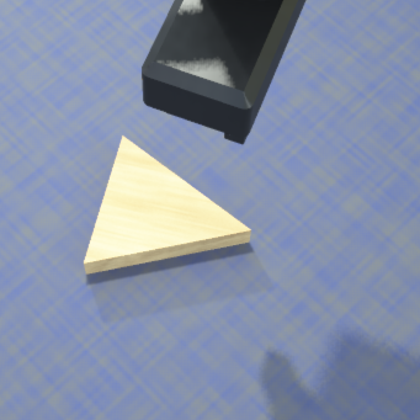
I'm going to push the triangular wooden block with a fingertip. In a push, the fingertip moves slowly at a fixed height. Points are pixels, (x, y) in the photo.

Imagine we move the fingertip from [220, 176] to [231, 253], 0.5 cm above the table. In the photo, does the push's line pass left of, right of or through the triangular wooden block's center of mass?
Right of it

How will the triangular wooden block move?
It slides, and turns clockwise by about 20° (seen from above).
